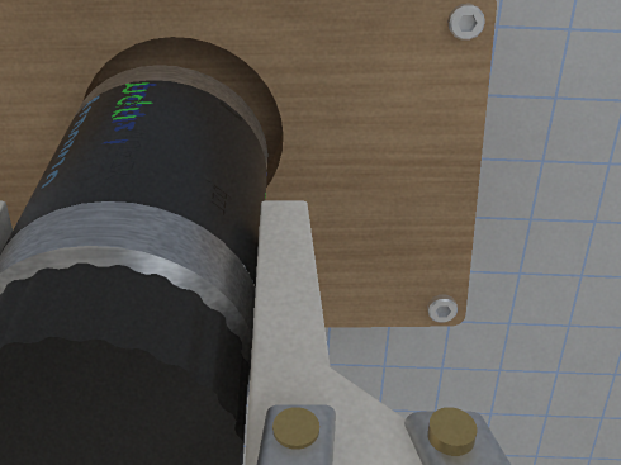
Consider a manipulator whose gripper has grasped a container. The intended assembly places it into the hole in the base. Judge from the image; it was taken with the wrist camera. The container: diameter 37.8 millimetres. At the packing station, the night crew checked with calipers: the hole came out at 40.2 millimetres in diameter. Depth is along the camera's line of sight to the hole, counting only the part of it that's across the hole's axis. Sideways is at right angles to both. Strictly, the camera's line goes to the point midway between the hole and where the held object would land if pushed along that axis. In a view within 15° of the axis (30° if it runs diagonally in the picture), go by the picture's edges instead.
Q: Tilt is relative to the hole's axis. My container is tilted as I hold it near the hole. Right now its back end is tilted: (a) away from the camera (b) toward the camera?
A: a
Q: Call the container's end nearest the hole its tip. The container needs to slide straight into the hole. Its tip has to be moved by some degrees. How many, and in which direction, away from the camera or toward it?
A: 5 degrees, away from the camera.
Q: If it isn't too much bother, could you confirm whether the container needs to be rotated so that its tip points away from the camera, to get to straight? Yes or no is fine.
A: Yes
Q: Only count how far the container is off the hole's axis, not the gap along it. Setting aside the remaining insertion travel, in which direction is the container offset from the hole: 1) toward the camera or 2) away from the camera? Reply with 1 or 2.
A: 2
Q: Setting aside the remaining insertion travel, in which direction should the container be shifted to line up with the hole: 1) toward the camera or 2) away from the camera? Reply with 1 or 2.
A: 1
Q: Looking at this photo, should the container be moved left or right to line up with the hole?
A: It should be moved right.
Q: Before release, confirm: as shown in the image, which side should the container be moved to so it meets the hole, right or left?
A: Right
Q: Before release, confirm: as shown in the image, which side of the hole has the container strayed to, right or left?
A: Left
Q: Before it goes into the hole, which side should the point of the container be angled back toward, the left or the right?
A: It should be angled back toward the right.
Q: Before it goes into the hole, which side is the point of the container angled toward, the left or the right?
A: It's angled toward the left.
